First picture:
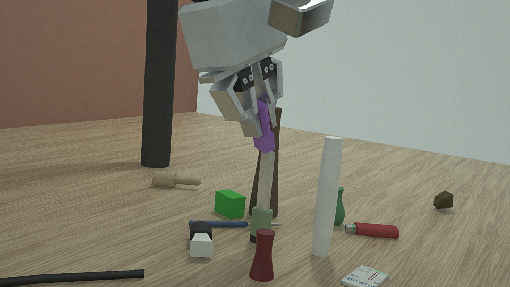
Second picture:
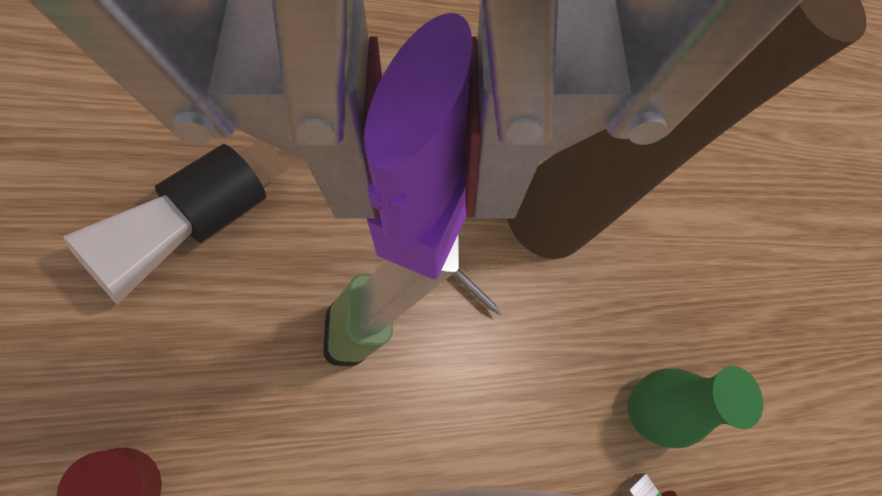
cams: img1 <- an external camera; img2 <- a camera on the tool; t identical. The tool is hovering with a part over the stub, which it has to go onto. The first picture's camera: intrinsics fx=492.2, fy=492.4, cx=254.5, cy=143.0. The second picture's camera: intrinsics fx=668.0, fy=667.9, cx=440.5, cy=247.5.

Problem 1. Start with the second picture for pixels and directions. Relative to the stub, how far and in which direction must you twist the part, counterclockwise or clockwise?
Twist it 24° counterclockwise.
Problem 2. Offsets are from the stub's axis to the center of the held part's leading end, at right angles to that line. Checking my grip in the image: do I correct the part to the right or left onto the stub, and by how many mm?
Right, 4 mm
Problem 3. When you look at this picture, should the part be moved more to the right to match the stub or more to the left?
right
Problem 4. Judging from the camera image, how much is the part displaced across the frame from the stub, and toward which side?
4 mm toward the left
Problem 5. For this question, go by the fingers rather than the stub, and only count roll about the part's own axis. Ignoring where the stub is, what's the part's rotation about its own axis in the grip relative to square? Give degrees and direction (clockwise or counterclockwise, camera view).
24° clockwise
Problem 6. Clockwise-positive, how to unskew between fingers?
-24°
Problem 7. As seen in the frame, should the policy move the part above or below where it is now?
Below
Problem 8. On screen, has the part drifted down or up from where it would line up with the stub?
Up
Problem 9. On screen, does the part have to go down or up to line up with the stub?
Down
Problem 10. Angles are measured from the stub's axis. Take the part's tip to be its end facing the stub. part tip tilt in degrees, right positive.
20
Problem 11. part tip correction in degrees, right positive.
-20
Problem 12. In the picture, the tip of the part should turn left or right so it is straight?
left
